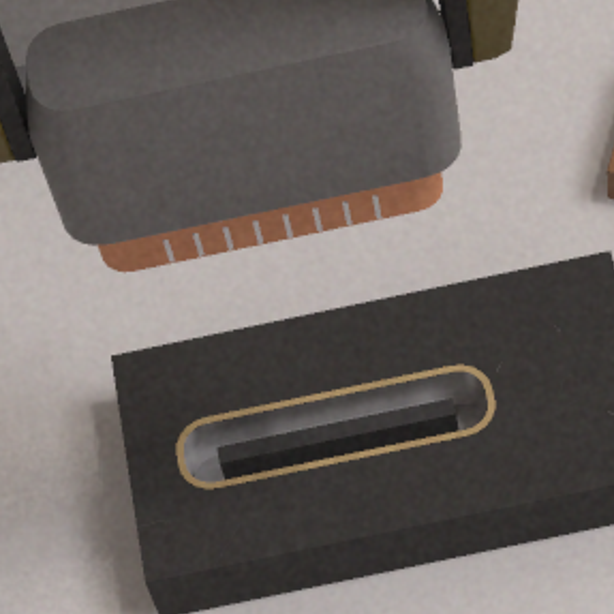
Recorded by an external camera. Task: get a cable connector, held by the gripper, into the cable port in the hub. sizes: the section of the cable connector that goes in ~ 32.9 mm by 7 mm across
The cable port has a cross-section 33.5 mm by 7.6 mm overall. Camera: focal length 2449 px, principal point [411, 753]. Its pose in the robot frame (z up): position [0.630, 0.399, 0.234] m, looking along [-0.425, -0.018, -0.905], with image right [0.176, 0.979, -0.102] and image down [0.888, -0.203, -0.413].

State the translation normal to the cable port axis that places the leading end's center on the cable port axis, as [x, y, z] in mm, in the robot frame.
[-0.4, 1.1, 0.0]
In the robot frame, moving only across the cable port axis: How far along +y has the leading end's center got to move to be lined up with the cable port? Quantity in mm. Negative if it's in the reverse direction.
1.1
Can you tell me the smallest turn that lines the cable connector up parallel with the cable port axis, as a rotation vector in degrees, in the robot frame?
[0, -1, 0]
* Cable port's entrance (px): [335, 426]
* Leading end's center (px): [270, 213]
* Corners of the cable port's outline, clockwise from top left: [179, 429], [479, 366], [492, 424], [189, 487]
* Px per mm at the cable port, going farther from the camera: 7.8
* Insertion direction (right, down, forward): [0.10, 0.41, 0.91]
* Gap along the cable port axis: 38.9 mm
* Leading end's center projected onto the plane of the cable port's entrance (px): [325, 432]
